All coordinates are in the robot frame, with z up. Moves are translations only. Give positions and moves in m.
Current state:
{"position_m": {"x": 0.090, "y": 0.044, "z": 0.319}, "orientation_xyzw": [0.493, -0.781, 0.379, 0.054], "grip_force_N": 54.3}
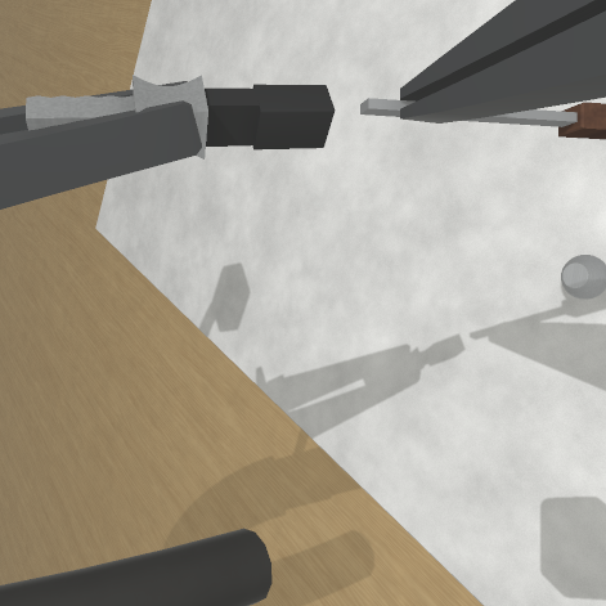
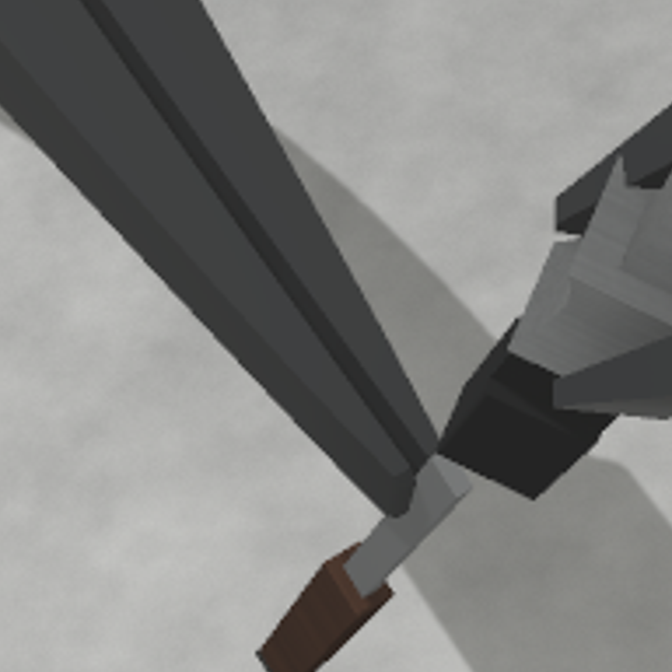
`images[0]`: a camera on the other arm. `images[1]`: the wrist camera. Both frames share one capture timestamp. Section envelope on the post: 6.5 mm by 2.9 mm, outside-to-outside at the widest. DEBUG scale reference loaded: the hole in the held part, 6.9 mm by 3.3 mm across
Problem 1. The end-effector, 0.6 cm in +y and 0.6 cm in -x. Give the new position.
{"x": 0.084, "y": 0.050, "z": 0.319}
